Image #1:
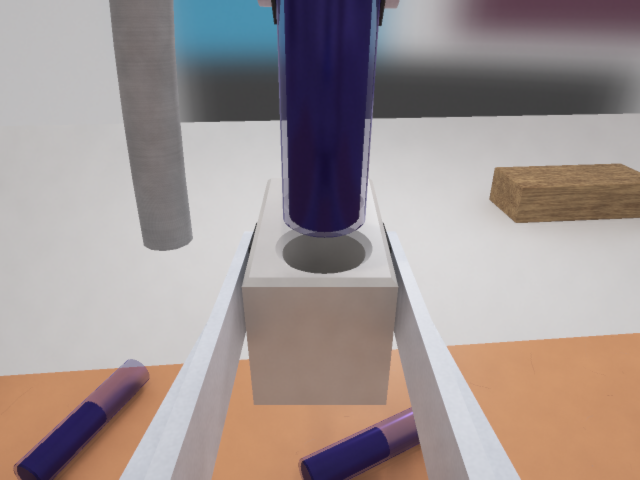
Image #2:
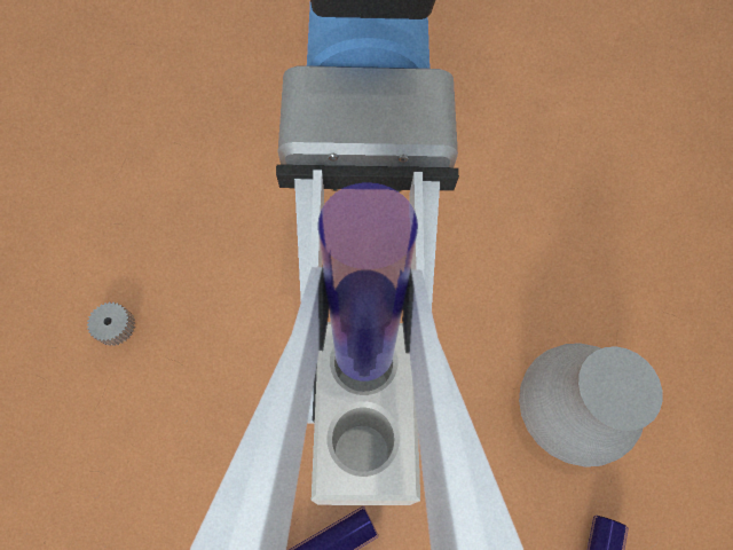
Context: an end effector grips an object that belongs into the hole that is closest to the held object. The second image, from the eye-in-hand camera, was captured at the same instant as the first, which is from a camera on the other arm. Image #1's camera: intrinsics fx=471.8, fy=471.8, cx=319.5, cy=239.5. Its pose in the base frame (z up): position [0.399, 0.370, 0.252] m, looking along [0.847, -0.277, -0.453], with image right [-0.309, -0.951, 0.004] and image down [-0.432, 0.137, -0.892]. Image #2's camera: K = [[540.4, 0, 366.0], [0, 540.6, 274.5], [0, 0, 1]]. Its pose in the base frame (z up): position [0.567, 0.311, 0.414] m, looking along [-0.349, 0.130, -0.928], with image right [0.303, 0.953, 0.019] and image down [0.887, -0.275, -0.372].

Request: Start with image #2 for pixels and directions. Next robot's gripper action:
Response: Move the object 1 mm nearer to the camera. Then slide it straight in.
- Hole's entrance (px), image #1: x=323, y=246
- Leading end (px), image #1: x=324, y=219
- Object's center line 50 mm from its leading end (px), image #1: x=327, y=32
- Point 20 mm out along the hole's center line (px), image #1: x=324, y=185
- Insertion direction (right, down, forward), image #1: [0.00, 0.86, 0.50]
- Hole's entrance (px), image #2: x=363, y=361
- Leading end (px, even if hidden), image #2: x=364, y=353
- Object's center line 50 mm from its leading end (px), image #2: x=365, y=307
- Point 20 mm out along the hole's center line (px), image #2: x=364, y=346
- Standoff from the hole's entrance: 10 mm
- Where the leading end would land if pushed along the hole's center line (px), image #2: x=363, y=359
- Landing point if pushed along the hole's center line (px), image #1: x=324, y=247
